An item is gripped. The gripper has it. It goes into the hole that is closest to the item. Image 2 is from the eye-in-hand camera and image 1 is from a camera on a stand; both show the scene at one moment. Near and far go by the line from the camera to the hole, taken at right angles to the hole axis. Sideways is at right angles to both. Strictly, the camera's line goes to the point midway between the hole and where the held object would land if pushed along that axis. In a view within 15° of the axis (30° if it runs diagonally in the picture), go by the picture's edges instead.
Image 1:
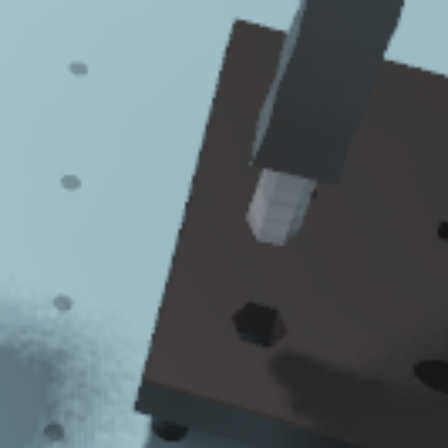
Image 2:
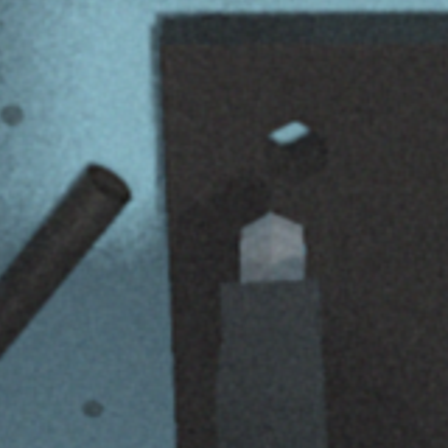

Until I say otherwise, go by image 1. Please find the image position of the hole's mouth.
[259, 324]
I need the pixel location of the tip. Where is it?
[271, 226]
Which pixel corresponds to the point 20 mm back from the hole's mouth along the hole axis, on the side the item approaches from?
[293, 230]
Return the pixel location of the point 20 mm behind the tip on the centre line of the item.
[308, 123]
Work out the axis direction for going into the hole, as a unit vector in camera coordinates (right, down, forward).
[-0.08, 0.64, 0.76]
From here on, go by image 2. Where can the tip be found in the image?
[272, 241]
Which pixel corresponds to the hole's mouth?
[295, 154]
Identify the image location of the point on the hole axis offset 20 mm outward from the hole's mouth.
[298, 253]
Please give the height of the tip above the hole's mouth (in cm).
2.24
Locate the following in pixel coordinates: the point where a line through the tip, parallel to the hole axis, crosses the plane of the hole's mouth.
[272, 130]
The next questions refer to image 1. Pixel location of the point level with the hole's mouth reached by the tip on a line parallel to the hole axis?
[234, 332]
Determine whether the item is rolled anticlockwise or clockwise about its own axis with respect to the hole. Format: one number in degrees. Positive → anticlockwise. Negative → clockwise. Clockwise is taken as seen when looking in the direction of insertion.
3.1
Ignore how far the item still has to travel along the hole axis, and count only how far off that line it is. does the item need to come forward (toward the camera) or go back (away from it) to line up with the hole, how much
back, 2.7 mm
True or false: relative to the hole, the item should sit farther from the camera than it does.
True
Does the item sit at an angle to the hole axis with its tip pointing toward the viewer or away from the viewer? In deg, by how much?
0.0 degrees
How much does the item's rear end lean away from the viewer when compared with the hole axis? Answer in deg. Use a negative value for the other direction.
0.0
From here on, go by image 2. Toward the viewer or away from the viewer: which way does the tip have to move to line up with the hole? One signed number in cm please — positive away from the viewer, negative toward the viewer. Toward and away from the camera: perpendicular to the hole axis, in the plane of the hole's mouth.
0.30
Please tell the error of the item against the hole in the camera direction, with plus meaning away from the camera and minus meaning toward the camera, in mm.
-3.0 mm
